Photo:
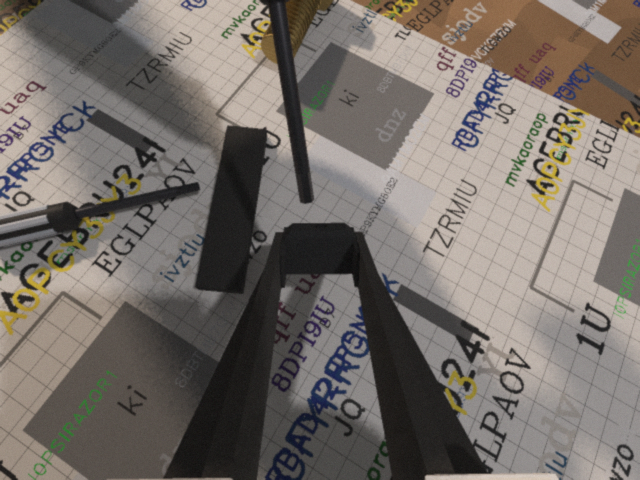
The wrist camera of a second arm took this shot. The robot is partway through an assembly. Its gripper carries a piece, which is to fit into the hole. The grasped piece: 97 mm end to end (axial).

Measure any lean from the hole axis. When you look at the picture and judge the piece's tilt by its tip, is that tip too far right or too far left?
The tip is too far right.

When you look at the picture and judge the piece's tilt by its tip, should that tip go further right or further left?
The tip should go further left.

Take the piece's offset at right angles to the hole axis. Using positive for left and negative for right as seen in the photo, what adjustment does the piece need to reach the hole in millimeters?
-5 mm

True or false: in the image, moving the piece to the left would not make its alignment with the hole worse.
False

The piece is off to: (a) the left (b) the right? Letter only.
a

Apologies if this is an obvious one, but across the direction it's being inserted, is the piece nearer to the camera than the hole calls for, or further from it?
nearer

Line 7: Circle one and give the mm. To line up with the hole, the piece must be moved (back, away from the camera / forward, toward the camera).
Back, away from the camera, 11 mm

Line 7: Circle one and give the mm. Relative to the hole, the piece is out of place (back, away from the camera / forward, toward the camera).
Forward, toward the camera, 11 mm

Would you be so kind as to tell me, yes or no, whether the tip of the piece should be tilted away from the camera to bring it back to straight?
No
